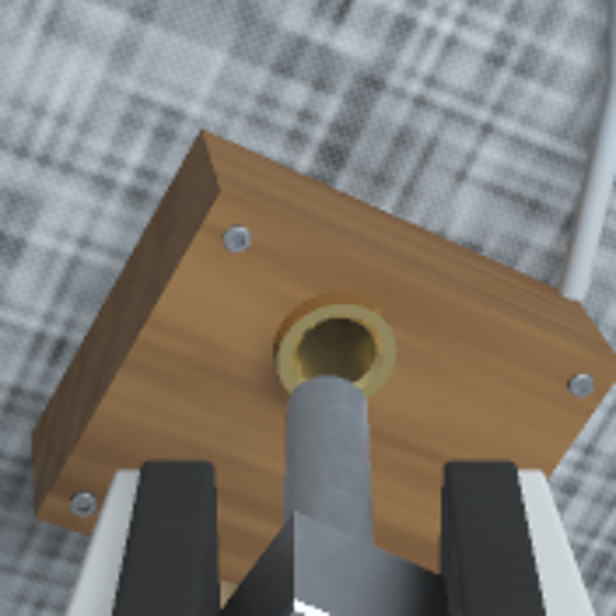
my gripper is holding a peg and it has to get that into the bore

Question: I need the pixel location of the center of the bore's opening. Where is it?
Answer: x=337, y=357
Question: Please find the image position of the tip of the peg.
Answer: x=326, y=403
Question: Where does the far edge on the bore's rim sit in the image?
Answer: x=349, y=389
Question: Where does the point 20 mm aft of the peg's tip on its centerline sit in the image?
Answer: x=328, y=521
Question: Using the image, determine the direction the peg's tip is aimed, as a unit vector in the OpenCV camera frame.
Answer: [-0.01, -0.51, 0.86]
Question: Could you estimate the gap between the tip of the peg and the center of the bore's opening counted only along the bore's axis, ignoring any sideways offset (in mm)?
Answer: 44.4
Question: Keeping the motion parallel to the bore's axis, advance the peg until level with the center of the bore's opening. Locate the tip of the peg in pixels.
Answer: x=266, y=234
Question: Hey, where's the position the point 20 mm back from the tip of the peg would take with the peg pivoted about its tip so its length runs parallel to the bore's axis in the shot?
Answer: x=363, y=507
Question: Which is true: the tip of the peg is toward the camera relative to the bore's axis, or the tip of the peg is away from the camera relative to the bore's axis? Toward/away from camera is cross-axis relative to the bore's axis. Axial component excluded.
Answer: toward
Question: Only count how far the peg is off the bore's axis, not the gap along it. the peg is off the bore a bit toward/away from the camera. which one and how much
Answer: toward, 23.6 mm
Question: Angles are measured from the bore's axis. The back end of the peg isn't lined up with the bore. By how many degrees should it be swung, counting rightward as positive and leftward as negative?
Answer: +12°
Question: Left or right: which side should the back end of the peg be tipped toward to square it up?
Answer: Right
